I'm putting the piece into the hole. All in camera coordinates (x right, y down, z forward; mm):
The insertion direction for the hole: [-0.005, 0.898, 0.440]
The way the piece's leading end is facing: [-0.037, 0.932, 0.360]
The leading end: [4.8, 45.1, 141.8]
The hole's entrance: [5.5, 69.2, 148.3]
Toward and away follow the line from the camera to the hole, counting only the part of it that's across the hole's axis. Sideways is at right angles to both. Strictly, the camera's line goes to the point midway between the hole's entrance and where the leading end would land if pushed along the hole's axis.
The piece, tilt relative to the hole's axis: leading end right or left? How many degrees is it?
left, 2 deg
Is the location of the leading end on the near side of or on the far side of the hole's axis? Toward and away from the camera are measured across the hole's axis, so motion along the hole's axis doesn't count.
far side
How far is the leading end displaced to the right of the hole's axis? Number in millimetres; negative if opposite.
-1.1
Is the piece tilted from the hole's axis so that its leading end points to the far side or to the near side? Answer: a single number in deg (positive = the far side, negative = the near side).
-5
